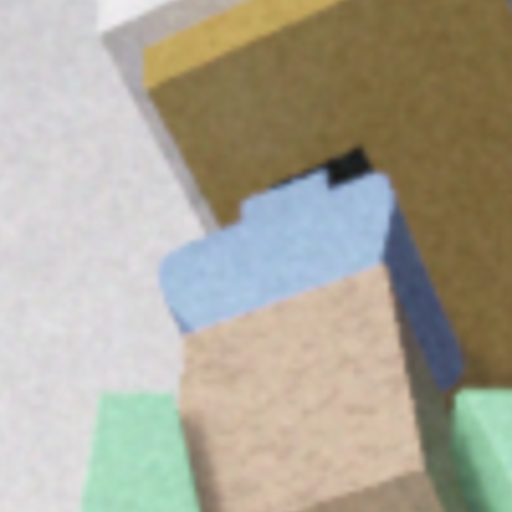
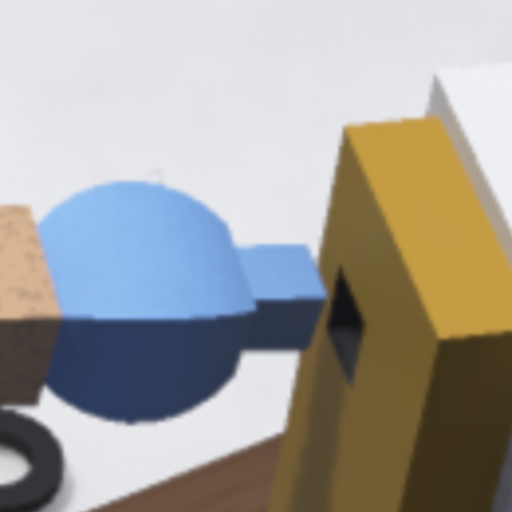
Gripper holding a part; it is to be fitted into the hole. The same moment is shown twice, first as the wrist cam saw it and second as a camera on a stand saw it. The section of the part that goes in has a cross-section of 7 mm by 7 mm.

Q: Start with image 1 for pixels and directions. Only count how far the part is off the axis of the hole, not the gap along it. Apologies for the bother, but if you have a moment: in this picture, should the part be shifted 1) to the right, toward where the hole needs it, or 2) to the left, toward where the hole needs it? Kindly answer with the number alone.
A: 1
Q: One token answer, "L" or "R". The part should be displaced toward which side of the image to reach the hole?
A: R
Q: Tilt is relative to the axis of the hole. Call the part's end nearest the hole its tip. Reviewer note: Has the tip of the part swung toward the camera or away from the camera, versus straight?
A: The tip has swung 5° away from the camera.
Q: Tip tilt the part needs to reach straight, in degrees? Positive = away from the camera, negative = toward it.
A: -5°
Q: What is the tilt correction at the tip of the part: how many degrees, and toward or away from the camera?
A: 5° toward the camera
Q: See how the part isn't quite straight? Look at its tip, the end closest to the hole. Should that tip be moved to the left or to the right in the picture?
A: Left
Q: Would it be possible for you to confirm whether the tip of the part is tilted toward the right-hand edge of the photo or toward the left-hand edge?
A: It is tilted toward the right-hand edge.
